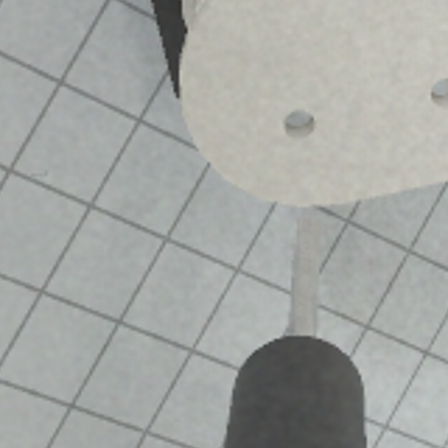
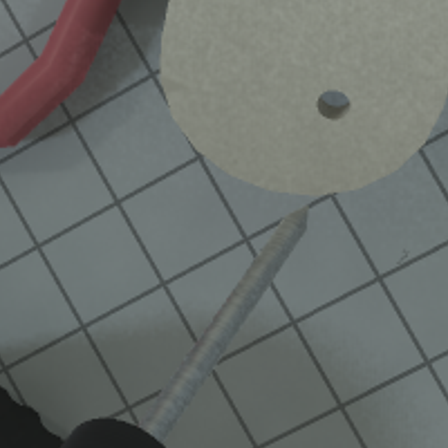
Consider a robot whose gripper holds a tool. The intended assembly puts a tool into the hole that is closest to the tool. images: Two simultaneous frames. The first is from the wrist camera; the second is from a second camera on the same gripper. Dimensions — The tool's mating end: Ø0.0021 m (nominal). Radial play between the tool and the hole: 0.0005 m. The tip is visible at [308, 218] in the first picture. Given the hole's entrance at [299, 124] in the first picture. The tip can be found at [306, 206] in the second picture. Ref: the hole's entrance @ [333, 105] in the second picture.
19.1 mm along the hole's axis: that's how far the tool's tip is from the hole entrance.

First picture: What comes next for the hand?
Swing the tool's back end 3 degrees to the right and 12 degrees away from the viewer, pivoting on its tip. Then guide it straight in.
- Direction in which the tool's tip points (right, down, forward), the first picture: [-0.03, -0.15, 0.99]
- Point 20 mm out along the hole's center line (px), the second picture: [311, 210]
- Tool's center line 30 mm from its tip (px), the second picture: [167, 409]
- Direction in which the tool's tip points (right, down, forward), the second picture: [0.48, -0.45, 0.75]
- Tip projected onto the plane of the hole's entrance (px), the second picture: [328, 106]
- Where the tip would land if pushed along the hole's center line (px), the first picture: [295, 121]
